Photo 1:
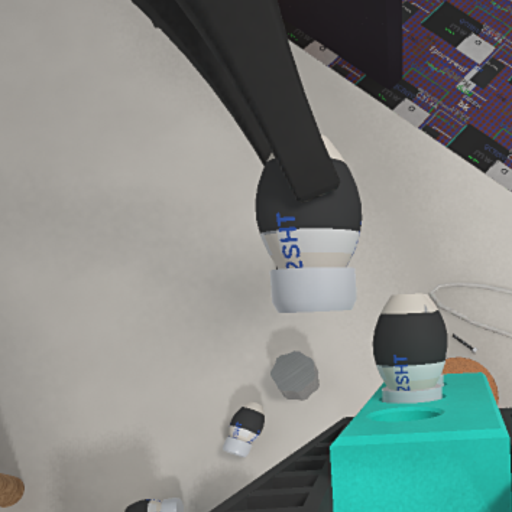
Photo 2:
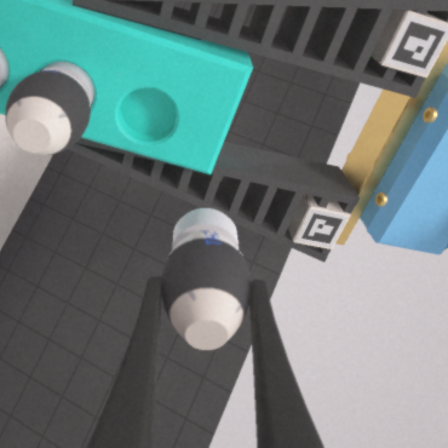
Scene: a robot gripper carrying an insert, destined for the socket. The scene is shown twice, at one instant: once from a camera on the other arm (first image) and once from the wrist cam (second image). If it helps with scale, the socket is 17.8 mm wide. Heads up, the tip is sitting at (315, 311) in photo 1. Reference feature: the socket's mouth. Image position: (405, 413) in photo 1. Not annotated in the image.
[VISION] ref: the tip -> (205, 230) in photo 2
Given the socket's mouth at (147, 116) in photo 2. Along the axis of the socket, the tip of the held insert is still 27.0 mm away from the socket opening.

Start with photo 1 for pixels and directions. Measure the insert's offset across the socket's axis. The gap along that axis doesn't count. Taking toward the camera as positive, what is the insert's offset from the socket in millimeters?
21.0 mm
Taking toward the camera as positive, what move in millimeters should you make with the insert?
-21.0 mm
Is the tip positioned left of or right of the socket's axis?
Left
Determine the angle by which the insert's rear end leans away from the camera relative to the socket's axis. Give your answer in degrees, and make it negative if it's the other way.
0.0
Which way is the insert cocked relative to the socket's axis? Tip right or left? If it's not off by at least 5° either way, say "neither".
neither
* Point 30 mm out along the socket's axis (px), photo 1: (399, 294)
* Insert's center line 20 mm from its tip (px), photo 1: (310, 215)
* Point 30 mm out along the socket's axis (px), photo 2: (135, 165)
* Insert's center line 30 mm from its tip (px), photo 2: (206, 314)
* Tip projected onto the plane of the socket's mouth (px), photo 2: (204, 179)
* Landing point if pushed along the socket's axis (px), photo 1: (323, 437)
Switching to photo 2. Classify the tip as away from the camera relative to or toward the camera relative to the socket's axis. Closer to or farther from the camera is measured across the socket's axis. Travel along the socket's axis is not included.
Away
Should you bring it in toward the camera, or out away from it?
In toward the camera
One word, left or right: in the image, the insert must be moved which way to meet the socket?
left
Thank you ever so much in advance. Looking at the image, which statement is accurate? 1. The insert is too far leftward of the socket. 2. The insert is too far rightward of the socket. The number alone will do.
2
